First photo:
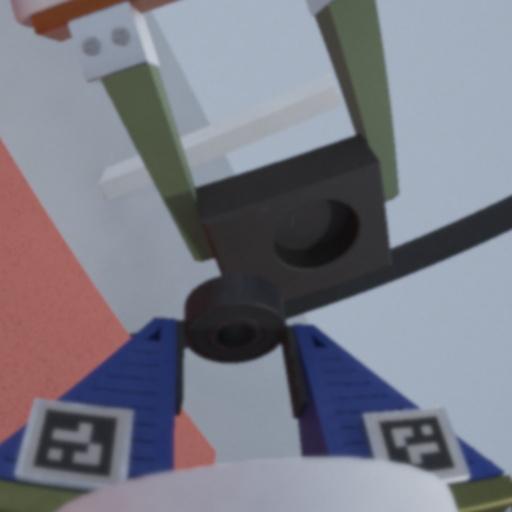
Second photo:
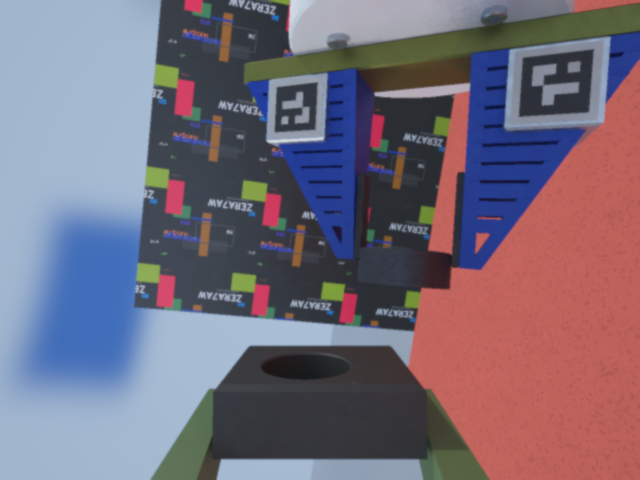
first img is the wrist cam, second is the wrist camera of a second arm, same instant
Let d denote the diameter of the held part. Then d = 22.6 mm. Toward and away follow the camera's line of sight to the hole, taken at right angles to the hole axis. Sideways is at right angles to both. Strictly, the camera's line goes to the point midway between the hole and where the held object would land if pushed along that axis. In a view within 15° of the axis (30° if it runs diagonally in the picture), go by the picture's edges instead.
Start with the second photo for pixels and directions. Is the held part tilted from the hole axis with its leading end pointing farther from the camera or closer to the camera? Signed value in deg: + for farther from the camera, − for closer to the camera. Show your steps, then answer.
If it were straight, the held part would be seen about 85° from end-on
It's seen about 88° from end-on
Its tail end leans 88 - 85 = 3° farther from the camera, so its leading end points closer to the camera
Answer: -3
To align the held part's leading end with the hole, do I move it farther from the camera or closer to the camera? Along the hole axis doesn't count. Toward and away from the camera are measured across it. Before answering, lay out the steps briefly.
The second photo: leading end at (402, 284), hole at (306, 364)
The first photo: leading end at (233, 307), hole at (317, 236)
Let g be the gap along the axis, d the offset away from the second photo's camera, and s the offset to the right in the second photo
s ≈ 24.9 mm
In the second photo it looks 18.7 mm out along the axis: 0.96 g + 0.28 d - 0.04 s = 18.7
In the first photo it looks 7.7 mm out along the axis: 0.68 g + 0.71 d - 0.15 s = 7.7
Solving: g = 22.0 mm, d = -4.9 mm
Answer: farther
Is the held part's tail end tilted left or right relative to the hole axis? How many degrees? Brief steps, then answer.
Leading end at (402, 284)
10 mm back along its center line: (405, 245)
If it were straight, that would be at (402, 245)
The difference has a component of 3.2 px right
At about 4.02 px/mm, that's 3.2 / 4.02 = 0.8 mm
Its tail end leans asin(0.8 / 10) = 5° that way, so its leading end points left
Answer: right, 5°
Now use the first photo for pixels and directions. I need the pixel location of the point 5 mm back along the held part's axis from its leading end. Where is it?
(234, 323)
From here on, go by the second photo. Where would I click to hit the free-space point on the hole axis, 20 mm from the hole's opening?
(306, 289)
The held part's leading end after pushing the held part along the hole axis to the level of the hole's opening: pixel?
(403, 372)
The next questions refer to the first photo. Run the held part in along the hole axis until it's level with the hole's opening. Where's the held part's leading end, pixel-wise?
(222, 246)
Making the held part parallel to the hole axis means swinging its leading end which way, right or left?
left
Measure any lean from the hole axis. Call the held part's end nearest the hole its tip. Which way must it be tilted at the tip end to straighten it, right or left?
left
